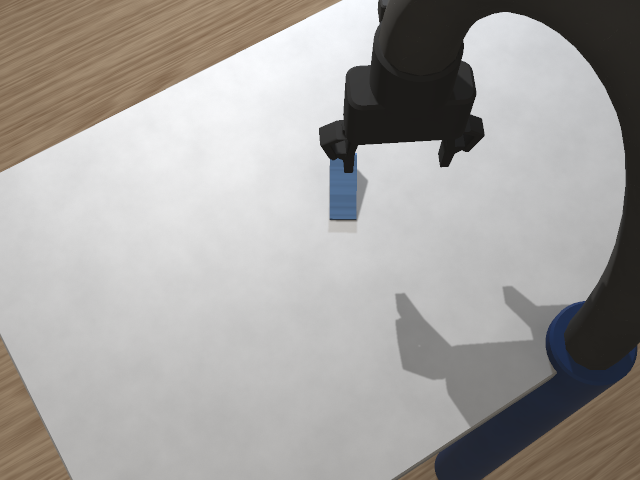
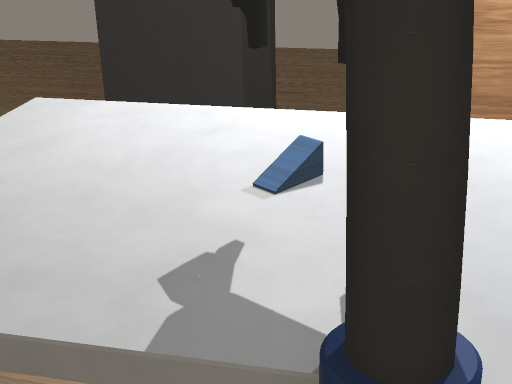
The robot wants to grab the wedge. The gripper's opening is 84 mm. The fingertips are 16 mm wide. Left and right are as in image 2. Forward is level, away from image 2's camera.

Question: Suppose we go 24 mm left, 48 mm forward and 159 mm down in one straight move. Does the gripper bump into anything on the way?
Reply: Yes
